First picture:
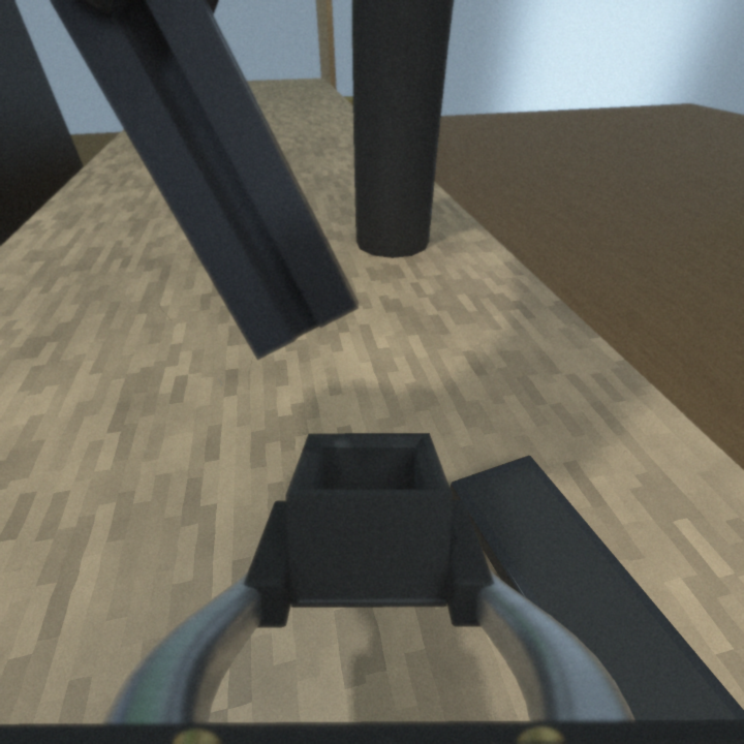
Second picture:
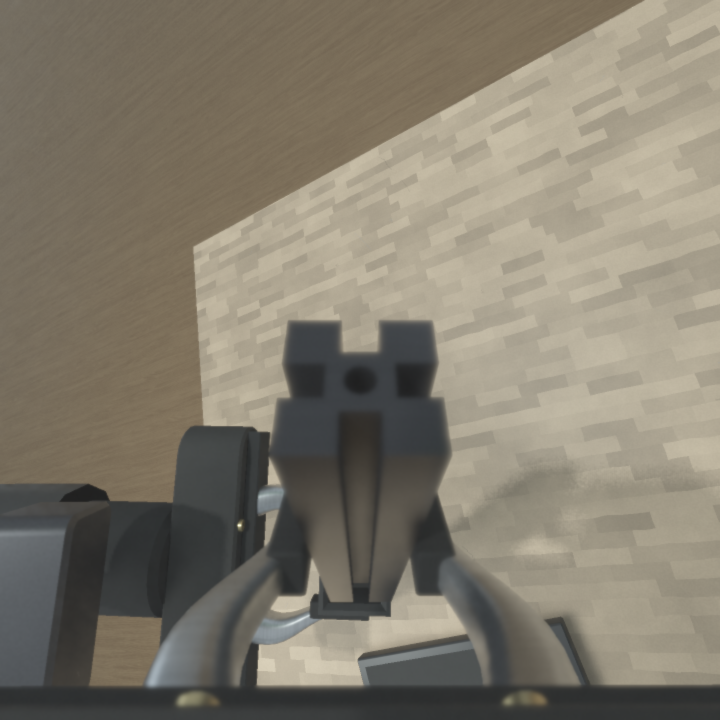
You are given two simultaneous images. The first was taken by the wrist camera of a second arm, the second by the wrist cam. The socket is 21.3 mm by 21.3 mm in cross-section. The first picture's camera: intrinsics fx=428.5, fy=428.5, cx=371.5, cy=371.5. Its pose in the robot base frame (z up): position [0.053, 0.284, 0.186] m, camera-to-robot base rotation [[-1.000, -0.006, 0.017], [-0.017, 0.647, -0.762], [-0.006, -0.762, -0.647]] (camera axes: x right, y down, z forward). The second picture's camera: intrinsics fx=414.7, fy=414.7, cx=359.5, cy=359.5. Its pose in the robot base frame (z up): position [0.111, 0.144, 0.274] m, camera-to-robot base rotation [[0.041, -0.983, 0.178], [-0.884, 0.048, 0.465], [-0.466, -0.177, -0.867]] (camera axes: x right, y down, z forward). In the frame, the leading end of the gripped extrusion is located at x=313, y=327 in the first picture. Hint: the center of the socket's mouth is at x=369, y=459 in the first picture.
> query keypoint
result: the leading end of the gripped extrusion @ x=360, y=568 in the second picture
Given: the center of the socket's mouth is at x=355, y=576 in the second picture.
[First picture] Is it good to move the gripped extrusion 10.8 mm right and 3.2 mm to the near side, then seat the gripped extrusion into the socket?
No. Tilt the gripped extrusion's rear end 27° right and 2° to the near side, pivoting on its leading end. Then make that move, and slide it straight in.
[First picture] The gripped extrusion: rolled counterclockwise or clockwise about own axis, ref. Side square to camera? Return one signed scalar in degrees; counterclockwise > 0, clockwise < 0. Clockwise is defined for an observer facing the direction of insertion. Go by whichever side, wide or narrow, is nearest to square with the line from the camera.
-9
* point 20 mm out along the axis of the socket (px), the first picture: x=369, y=364
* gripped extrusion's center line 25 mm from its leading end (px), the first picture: x=249, y=207
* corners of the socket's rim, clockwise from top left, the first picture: x=322, y=439, x=415, y=439, x=427, y=484, x=310, y=484
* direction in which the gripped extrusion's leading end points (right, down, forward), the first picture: [0.45, 0.87, 0.21]
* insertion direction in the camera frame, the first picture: [0.00, 0.97, 0.23]
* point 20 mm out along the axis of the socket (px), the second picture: x=353, y=595
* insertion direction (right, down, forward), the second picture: [0.01, 0.18, 0.98]
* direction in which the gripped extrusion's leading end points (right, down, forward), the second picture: [0.00, 0.60, 0.80]
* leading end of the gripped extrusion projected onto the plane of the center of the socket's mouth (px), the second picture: x=361, y=547
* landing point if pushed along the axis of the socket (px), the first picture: x=317, y=454
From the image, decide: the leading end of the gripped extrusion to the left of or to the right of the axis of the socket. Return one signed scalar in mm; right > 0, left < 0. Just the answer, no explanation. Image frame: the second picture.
2.0
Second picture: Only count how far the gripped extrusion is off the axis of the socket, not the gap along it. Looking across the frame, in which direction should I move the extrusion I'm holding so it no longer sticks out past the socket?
To the left.
